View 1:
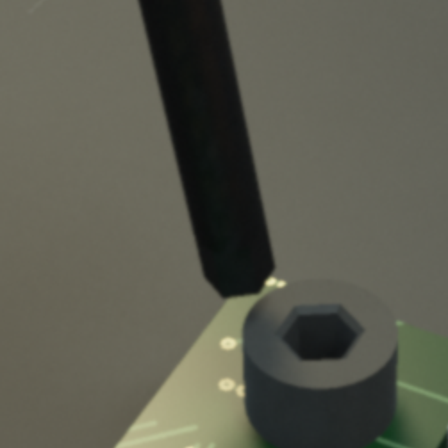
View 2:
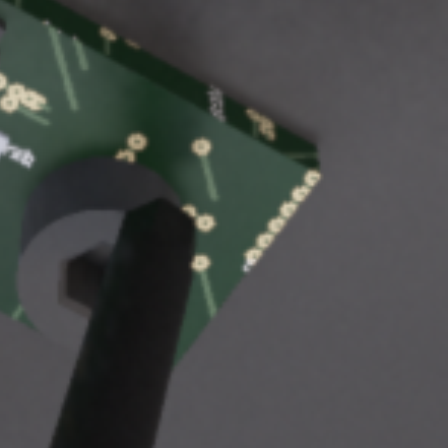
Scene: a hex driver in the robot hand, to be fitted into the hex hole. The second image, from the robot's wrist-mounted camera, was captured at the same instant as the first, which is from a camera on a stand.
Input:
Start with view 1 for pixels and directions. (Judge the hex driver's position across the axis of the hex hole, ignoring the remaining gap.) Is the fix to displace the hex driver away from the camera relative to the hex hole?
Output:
No
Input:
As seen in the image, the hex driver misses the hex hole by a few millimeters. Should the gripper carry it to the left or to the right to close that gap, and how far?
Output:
To the right, 10 mm
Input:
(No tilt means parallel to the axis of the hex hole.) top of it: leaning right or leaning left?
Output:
left
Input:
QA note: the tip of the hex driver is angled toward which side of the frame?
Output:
Right
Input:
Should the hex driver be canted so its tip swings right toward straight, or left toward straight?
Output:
Left
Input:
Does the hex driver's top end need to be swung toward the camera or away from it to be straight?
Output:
The top end needs to be swung away from the camera.
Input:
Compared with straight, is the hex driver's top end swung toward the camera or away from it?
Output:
The top end is swung toward the camera.
